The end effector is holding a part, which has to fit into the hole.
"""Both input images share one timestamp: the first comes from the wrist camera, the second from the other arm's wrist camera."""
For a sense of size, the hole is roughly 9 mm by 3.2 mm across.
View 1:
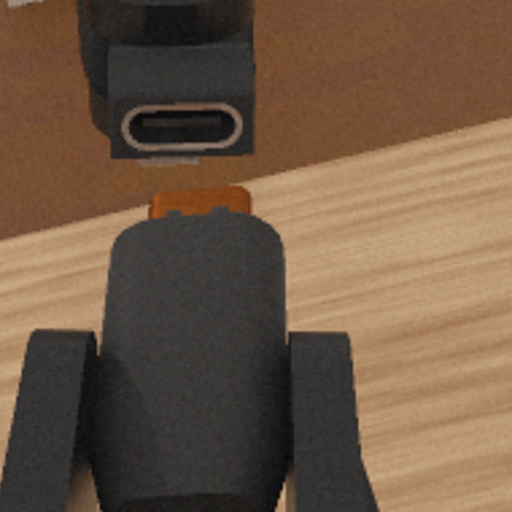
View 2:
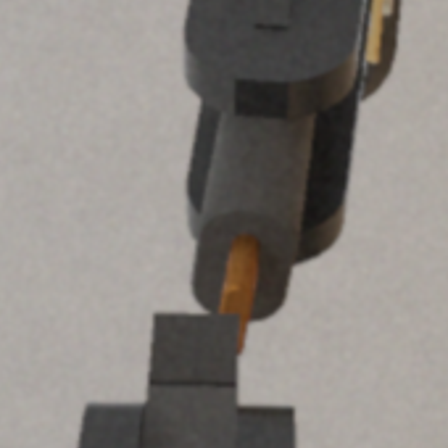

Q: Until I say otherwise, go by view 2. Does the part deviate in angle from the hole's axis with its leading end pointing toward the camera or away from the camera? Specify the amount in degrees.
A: away, 4 degrees
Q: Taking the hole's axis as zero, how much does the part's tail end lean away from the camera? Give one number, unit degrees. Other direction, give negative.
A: -4
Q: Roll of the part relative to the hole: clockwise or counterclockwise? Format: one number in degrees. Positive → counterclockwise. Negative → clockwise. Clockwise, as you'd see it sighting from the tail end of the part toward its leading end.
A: 7
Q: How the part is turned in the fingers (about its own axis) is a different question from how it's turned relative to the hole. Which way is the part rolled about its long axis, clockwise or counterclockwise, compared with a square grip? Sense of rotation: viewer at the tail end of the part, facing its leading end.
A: counterclockwise
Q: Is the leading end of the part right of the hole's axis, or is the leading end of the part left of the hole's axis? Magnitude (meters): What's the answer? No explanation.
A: right, 0.0027 m
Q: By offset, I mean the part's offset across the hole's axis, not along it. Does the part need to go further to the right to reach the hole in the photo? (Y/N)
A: N
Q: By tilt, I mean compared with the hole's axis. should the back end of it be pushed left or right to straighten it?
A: left
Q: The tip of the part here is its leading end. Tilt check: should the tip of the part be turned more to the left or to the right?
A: right
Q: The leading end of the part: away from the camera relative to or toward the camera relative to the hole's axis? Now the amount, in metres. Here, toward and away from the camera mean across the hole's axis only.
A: away, 0.0012 m
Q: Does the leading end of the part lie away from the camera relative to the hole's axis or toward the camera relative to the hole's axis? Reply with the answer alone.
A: away
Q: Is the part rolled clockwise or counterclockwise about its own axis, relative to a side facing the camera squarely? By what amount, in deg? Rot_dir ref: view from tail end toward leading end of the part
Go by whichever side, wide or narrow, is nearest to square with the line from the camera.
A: 0 degrees
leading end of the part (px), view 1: (200, 199)
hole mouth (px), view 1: (182, 126)
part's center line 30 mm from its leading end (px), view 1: (188, 477)
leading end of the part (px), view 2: (233, 324)
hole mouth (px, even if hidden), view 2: (197, 370)
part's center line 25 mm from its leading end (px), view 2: (263, 142)
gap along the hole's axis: 0.0072 m
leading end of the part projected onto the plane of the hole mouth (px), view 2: (231, 383)
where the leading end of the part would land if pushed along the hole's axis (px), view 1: (197, 153)
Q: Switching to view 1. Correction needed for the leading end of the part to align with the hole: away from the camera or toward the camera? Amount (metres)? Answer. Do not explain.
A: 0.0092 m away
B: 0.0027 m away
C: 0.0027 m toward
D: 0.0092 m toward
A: C
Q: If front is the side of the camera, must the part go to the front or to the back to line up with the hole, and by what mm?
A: To the front, 2.7 mm.
